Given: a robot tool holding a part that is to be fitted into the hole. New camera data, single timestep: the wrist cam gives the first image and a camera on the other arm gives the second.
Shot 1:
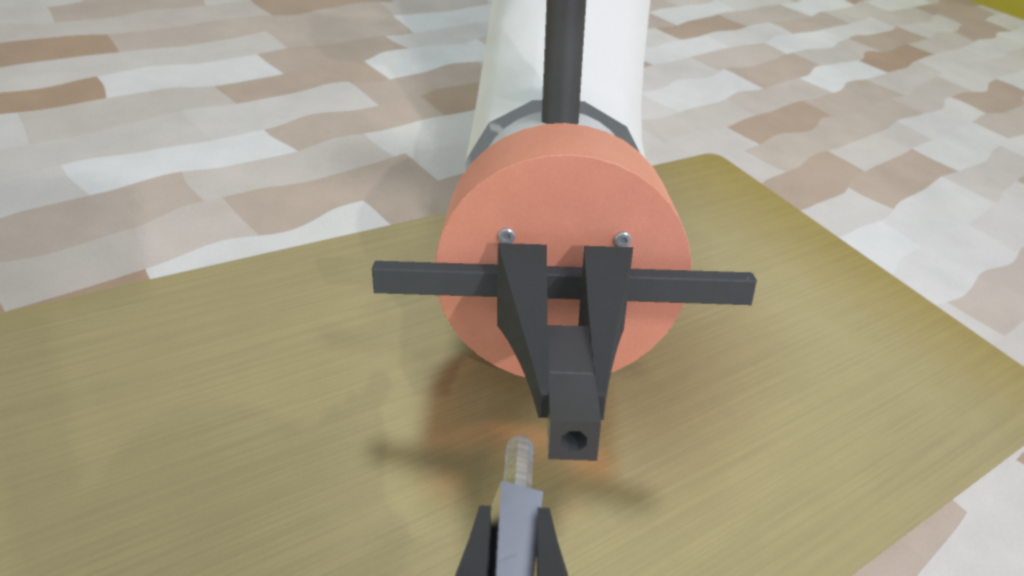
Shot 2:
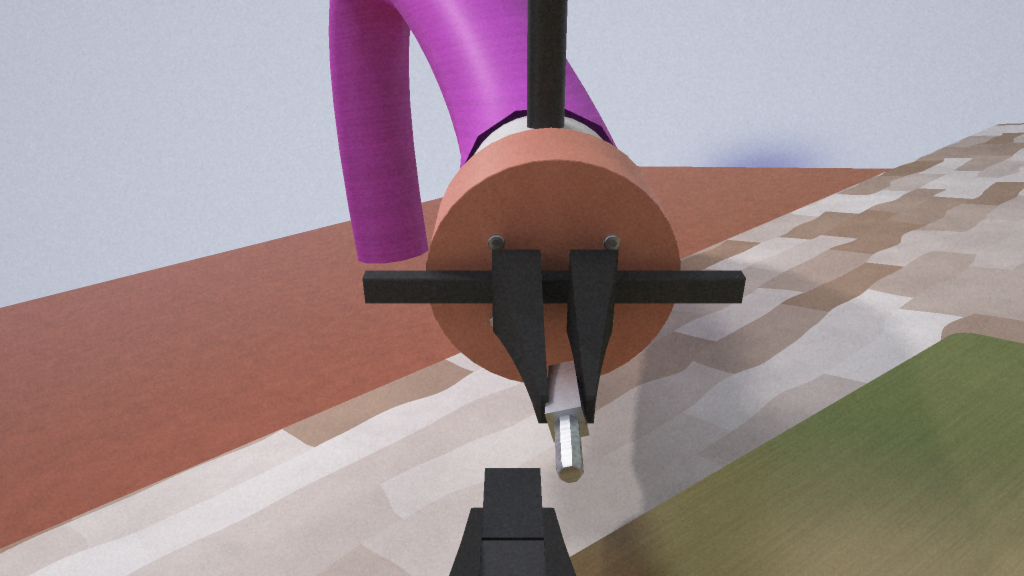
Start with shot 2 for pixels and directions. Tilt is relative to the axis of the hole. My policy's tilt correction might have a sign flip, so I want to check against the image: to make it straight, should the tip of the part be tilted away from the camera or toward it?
The tip should be tilted away from the camera.
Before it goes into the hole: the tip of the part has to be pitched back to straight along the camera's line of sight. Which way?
Away from the lens
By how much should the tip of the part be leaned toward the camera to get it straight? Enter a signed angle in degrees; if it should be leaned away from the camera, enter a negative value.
-1.9°
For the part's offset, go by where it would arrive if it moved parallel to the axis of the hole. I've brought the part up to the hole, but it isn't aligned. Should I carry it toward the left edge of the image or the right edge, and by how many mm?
The left edge, 11 mm
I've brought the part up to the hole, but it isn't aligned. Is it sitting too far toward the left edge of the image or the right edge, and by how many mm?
The right edge, 11 mm
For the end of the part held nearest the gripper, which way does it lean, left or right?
right
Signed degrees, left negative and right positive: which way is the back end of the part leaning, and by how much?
+1.8°
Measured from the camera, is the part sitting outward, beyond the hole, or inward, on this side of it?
Inward
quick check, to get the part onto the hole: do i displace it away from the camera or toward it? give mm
away from the camera, 1 mm
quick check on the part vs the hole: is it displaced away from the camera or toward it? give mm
toward the camera, 1 mm
